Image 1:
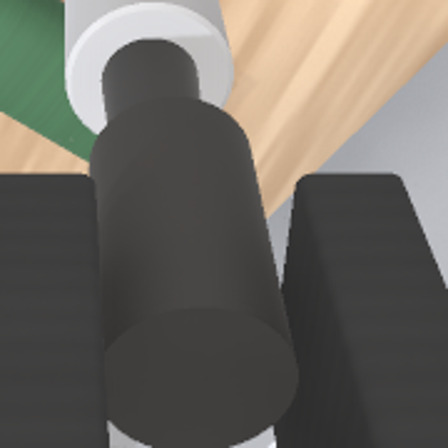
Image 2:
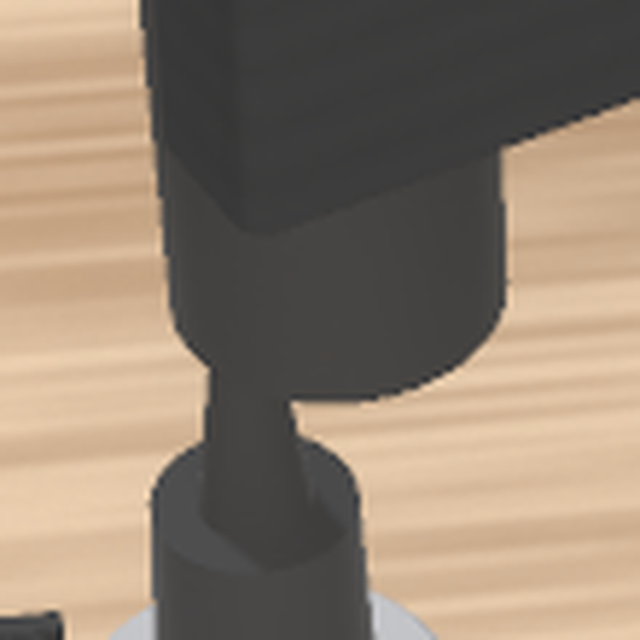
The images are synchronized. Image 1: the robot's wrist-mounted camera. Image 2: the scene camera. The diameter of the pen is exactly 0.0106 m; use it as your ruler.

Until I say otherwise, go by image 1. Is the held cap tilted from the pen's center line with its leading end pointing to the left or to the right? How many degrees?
Right, 0.4°
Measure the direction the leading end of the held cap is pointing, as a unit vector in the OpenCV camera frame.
[0.01, -0.59, 0.81]
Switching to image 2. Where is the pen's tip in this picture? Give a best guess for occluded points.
(245, 359)
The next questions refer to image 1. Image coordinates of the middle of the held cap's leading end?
(170, 164)
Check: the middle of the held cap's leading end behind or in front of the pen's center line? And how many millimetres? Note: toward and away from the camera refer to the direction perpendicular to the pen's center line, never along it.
In front, 4.6 mm
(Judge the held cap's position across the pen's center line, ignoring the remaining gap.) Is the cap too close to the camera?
Yes.
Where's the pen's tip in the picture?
(163, 194)
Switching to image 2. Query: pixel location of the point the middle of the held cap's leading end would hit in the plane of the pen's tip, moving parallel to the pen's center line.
(340, 326)
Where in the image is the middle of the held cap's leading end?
(338, 295)
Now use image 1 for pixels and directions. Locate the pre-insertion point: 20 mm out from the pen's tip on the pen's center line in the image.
(180, 333)
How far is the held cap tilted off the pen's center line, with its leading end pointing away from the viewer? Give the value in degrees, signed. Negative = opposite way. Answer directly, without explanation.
-0.8
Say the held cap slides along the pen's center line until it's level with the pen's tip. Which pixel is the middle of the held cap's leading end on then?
(168, 153)
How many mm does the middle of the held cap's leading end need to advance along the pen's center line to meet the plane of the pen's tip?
1.8 mm
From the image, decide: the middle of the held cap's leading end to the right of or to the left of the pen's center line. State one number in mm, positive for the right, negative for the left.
1.0
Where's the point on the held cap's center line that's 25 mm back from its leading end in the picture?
(192, 350)
